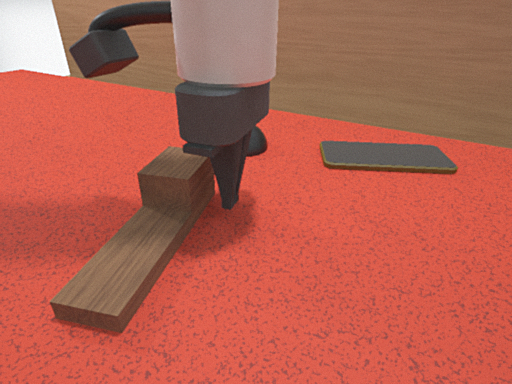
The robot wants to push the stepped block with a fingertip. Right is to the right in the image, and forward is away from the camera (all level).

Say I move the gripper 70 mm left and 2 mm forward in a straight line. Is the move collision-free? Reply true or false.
false
